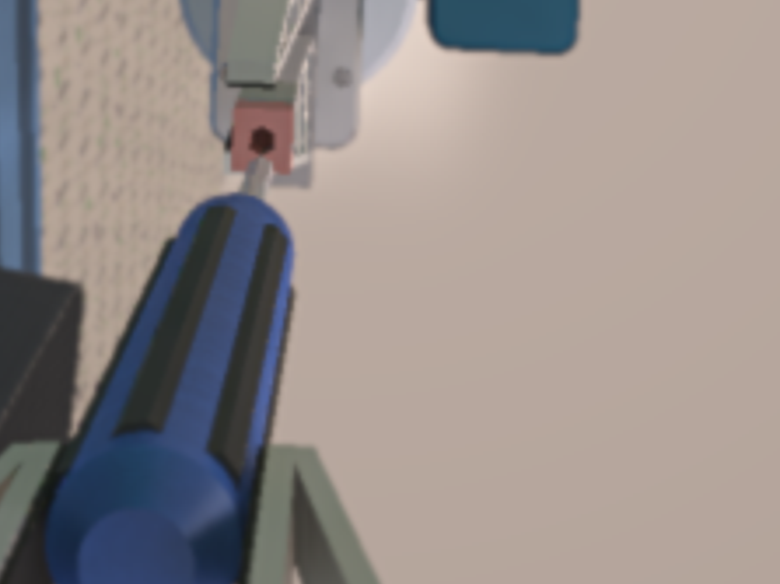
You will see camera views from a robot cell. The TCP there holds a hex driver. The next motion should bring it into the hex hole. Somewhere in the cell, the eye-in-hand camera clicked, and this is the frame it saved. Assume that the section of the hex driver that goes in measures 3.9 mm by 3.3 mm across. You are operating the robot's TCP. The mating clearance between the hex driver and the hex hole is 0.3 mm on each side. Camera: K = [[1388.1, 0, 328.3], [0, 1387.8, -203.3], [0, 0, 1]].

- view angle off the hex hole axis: 14 degrees
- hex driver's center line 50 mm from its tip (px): (220, 296)
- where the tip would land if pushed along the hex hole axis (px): (265, 151)
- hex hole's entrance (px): (261, 141)
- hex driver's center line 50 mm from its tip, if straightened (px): (227, 289)
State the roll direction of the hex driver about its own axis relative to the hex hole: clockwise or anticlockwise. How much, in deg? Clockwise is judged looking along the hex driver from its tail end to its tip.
Unclear from this view: somewhere between 3 degrees clockwise and 30 degrees anticlockwise. I'd look again from closer, or from another side.
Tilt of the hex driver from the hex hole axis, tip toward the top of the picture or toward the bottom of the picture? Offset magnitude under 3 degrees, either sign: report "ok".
ok
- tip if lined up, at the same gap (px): (256, 158)
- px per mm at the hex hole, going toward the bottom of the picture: 6.7
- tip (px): (260, 168)
